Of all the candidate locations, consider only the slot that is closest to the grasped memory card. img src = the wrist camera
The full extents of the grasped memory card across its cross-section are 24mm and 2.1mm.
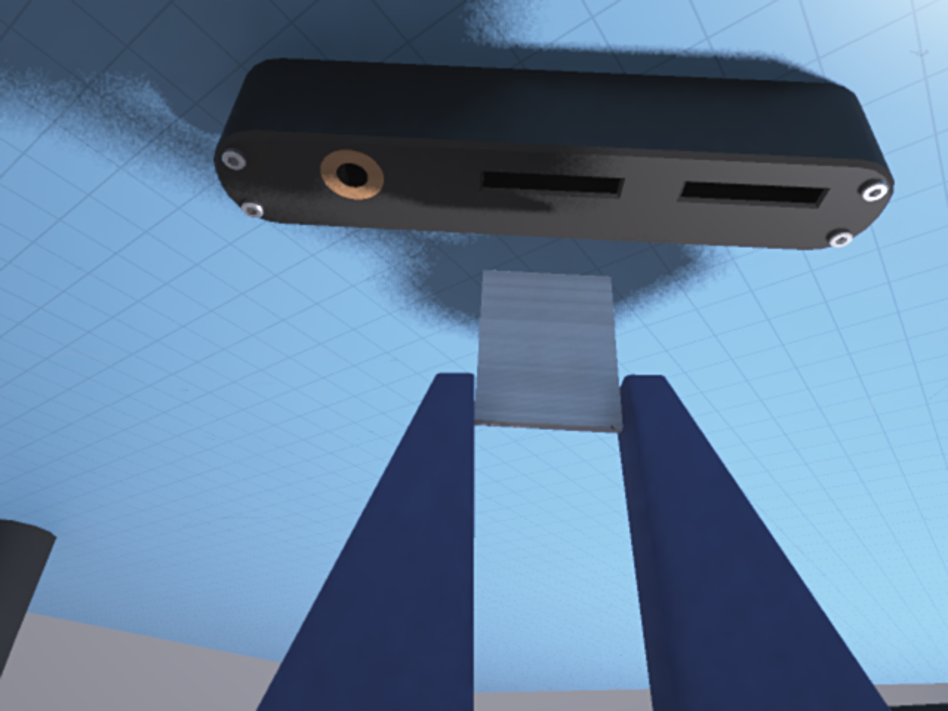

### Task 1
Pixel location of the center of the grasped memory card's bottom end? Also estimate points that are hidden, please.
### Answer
(546, 276)
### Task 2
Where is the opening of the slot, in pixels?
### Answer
(551, 185)
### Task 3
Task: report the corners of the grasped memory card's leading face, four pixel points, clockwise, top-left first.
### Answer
(483, 269), (610, 275), (608, 283), (483, 276)
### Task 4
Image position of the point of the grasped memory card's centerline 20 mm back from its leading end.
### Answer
(547, 365)
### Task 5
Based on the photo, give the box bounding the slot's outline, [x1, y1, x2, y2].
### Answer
[482, 173, 621, 196]
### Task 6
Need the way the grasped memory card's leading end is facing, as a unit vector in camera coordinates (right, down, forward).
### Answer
[0.06, -0.83, 0.55]
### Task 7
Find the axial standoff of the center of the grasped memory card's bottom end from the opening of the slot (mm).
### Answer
15
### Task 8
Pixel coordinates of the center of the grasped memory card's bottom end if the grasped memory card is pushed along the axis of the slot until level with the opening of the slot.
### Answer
(545, 220)
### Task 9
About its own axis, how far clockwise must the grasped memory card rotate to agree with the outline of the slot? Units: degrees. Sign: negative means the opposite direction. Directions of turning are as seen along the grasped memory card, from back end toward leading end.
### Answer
0
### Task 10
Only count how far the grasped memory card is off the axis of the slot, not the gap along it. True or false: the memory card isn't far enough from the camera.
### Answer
False
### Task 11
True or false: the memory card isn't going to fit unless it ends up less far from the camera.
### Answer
True
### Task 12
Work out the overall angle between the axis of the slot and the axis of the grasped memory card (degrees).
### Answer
0
